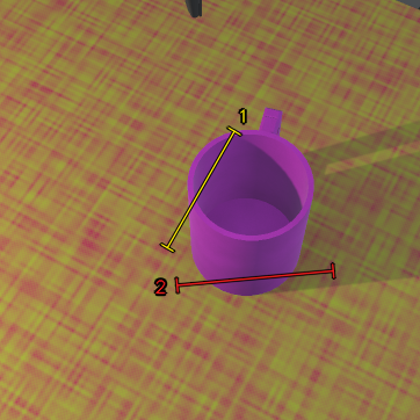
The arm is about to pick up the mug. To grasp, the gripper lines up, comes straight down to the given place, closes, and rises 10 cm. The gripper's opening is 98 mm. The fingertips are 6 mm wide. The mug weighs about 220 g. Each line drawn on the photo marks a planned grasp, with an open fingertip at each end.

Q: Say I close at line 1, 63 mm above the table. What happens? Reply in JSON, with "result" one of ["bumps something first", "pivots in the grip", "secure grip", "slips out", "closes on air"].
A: {"result": "slips out"}
